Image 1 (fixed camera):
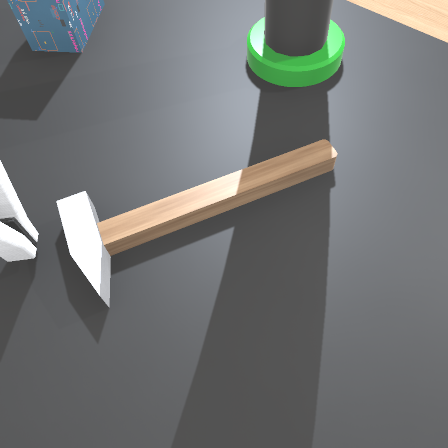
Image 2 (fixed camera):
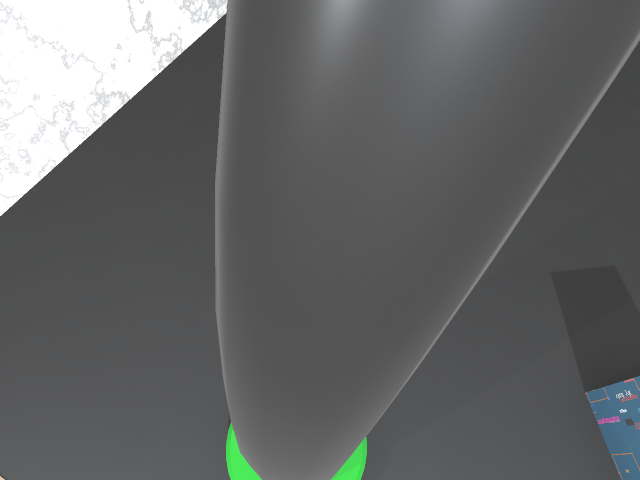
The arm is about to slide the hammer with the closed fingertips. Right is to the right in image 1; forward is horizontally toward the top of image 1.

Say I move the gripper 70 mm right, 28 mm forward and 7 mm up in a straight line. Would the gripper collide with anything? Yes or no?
Yes
